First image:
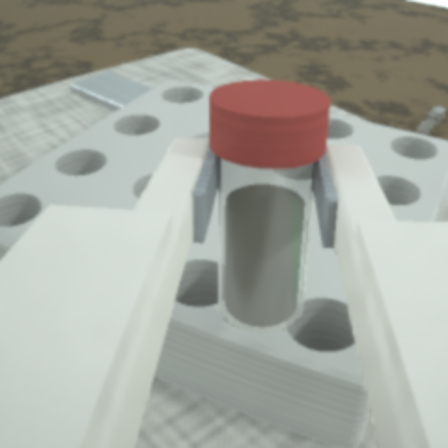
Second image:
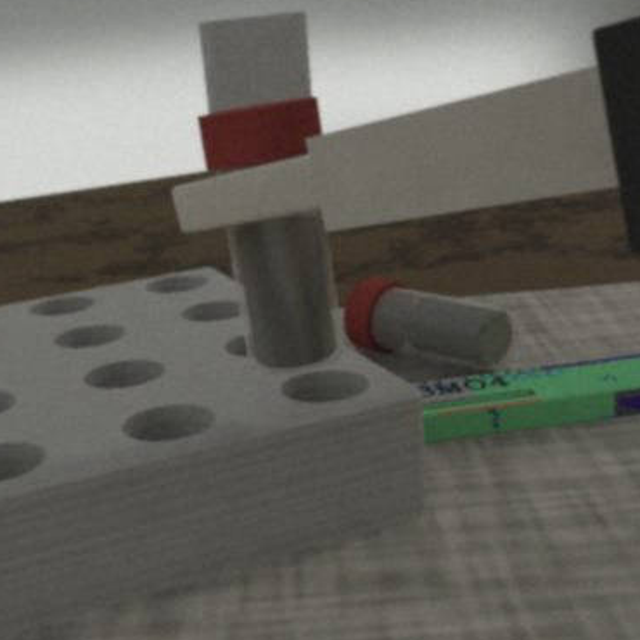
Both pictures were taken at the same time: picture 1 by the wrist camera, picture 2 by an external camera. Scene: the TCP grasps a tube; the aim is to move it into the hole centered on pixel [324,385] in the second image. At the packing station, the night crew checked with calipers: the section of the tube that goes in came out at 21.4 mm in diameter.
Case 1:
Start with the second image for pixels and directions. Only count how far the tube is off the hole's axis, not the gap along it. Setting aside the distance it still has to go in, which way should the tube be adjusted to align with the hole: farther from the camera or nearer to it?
Farther
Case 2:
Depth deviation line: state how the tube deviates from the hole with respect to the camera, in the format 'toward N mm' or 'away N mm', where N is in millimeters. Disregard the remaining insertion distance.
toward 19.5 mm
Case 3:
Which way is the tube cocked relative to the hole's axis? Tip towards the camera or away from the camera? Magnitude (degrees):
Towards, 4°
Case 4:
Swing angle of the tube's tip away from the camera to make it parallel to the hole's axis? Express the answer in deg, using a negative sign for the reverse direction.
4
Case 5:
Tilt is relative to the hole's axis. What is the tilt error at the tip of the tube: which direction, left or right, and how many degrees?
Right, 4°
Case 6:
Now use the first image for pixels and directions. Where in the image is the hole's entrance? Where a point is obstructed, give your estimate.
[324, 323]
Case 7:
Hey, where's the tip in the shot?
[260, 309]
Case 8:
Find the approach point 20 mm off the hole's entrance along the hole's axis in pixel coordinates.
[331, 270]
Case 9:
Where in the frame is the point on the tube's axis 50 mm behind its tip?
[268, 124]
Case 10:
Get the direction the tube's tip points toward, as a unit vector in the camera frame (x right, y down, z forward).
[-0.06, 0.92, 0.38]
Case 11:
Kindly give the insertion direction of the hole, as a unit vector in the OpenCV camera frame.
[-0.06, 0.88, 0.47]
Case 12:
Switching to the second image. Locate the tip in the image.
[297, 360]
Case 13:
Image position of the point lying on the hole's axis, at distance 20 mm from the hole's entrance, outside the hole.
[318, 308]
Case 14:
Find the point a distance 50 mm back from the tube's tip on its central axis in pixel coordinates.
[261, 136]
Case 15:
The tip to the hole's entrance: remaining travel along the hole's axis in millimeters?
13.9 mm
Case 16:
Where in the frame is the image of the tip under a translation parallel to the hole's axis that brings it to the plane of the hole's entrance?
[302, 417]
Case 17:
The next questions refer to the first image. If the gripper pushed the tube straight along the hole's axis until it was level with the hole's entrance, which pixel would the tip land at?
[259, 345]
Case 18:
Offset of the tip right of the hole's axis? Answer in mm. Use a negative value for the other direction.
-17.3
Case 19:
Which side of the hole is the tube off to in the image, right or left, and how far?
Left, 17.3 mm
